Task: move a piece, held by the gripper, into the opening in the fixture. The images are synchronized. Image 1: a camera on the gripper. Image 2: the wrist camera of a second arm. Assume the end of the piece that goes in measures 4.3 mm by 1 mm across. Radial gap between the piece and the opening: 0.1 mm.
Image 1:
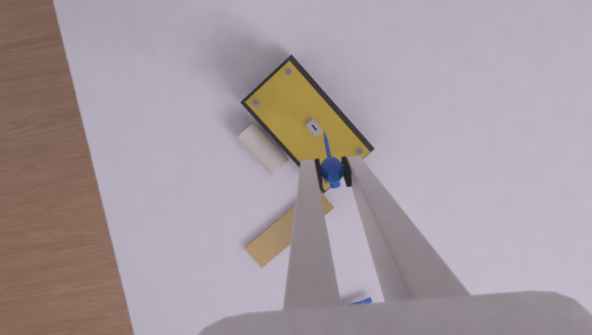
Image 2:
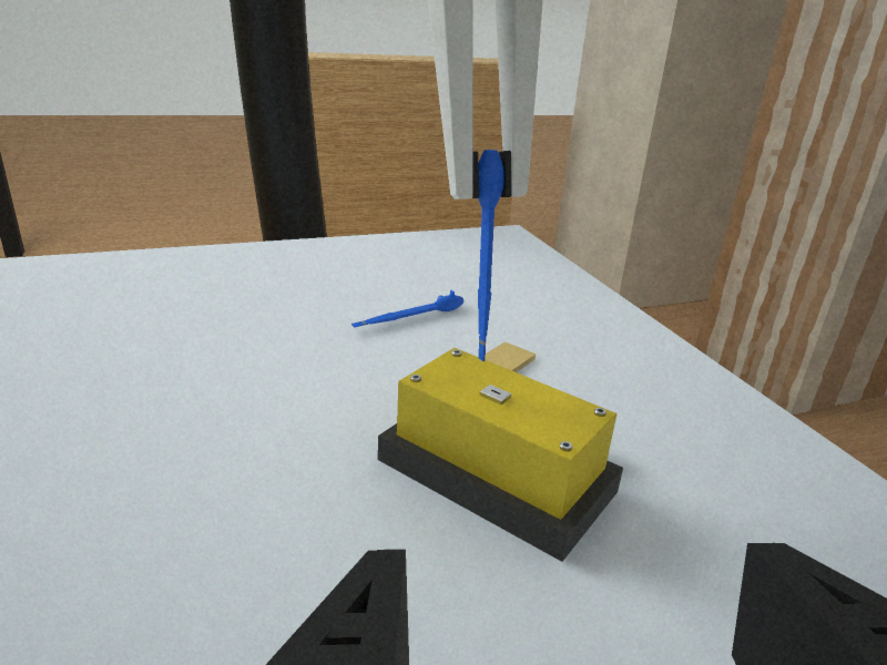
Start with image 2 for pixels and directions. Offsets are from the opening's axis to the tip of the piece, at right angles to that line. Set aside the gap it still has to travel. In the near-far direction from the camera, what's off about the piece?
It's too far from the camera.
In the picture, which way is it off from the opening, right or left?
left
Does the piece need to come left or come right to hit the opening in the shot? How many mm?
Right, 7 mm
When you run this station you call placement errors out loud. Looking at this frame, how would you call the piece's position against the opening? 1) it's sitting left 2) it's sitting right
1
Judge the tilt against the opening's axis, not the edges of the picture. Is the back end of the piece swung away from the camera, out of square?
Yes
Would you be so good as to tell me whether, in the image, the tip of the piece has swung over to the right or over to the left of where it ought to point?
It has swung 3.2° over to the right.
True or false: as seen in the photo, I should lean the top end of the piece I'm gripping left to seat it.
False
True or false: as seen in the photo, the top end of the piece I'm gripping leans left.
True
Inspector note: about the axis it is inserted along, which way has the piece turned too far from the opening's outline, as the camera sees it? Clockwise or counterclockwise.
clockwise
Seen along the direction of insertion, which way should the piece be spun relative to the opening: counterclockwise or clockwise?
It should be spun counterclockwise.
